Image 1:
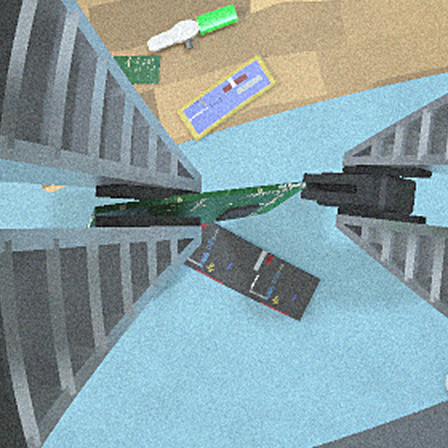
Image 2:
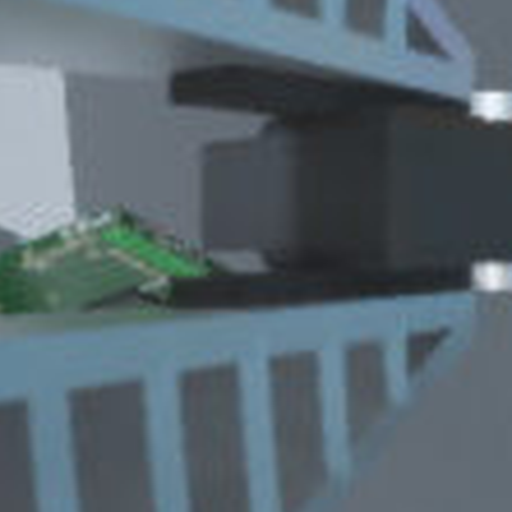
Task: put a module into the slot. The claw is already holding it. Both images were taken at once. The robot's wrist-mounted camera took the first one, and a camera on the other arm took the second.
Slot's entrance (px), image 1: (330, 187)
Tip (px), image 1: (284, 198)
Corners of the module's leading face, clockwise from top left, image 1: (265, 208), (305, 181), (307, 186), (266, 213)
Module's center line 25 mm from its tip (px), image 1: (211, 208)
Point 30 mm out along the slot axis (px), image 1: (251, 175)
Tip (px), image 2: (202, 259)
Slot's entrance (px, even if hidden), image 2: (318, 200)
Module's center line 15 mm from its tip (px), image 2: (113, 291)
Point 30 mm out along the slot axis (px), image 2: (121, 210)
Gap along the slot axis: 17 mm
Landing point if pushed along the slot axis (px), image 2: (321, 257)
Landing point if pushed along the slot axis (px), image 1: (327, 203)
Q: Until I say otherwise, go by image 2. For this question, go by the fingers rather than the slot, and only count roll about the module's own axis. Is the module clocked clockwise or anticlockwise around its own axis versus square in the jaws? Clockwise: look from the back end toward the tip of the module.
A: Anticlockwise
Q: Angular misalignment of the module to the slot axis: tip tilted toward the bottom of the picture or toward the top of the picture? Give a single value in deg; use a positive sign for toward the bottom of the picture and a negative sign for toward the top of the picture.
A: -11
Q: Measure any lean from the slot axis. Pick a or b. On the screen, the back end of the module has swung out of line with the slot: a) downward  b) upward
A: a
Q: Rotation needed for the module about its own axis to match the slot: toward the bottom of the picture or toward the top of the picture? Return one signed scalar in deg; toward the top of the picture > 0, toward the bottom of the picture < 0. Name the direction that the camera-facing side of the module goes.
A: -23
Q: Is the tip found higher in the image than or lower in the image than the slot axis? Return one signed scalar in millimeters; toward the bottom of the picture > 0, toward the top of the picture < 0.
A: +5
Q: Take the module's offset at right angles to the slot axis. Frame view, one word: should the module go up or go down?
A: up
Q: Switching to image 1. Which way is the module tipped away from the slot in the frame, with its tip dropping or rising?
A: rising
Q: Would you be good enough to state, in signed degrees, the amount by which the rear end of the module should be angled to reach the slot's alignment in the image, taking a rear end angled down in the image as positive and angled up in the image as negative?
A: -11°
